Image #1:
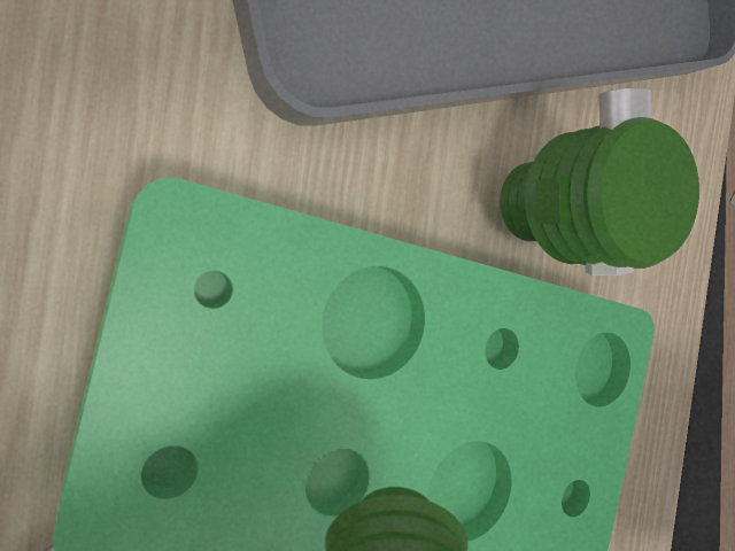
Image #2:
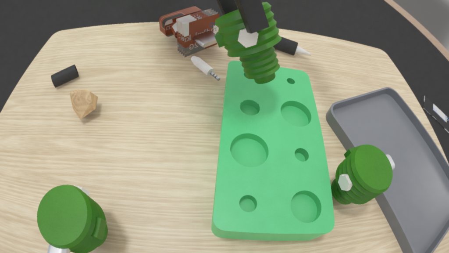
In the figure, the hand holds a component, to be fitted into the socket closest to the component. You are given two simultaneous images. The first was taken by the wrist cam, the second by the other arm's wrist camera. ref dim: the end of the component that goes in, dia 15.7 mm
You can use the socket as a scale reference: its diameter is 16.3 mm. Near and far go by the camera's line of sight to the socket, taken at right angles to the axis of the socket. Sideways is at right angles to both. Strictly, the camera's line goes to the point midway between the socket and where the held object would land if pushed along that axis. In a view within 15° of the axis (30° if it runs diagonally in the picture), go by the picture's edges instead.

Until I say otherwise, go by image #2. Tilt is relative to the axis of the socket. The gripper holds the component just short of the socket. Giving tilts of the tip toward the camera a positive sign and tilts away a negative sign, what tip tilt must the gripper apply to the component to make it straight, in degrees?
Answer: -14°
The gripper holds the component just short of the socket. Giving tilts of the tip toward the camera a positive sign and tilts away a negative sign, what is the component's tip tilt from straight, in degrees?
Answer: +14°
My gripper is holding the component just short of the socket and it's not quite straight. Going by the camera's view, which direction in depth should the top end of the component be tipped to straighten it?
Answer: Toward the camera
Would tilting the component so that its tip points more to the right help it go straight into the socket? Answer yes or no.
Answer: no
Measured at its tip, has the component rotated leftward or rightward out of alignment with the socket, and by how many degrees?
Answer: Rightward, 31°
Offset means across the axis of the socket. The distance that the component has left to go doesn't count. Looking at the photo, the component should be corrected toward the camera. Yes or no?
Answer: Yes
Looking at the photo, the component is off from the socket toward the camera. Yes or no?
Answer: No
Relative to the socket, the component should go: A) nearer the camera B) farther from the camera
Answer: A
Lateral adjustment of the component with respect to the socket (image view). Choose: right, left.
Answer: Left
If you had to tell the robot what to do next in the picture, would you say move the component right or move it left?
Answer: I'd say move it left.
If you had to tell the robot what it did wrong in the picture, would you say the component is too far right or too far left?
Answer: I'd say it's too far right.
